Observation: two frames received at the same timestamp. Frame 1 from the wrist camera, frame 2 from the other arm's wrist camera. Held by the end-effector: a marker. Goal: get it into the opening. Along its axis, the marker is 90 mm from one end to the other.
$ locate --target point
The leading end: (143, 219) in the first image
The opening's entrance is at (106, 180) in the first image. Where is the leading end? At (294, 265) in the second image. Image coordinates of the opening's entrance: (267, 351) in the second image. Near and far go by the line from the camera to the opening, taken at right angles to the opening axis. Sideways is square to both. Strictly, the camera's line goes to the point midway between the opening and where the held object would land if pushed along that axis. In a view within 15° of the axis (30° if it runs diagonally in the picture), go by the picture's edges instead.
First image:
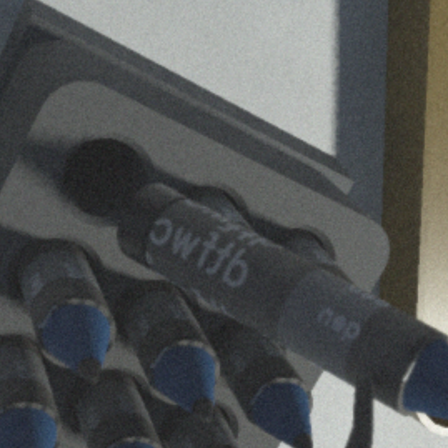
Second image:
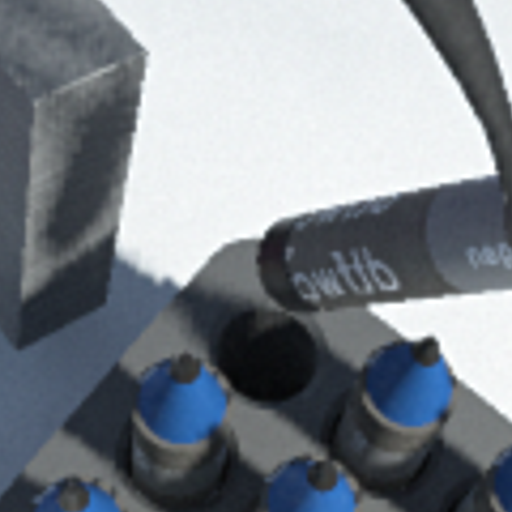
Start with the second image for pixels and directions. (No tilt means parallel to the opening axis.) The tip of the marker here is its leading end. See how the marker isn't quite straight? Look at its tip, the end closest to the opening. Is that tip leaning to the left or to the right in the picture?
Left
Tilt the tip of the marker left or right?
Right
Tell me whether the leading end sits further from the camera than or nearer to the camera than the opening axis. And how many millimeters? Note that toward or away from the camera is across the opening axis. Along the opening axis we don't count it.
2.9 mm further
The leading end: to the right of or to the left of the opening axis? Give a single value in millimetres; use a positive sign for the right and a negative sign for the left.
1.3
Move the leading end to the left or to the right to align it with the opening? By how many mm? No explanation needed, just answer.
1.3 mm left
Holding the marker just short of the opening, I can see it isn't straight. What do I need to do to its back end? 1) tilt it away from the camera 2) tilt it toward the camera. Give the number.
1
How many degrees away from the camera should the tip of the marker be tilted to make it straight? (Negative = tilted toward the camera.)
-8°
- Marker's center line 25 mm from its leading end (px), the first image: (236, 270)
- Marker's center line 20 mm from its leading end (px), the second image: (371, 252)
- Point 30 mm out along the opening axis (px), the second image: (281, 287)
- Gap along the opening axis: 33.5 mm
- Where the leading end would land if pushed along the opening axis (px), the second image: (278, 339)
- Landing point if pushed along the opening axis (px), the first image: (112, 168)
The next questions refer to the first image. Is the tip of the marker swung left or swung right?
It's swung left.
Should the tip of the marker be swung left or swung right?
It should be swung right.
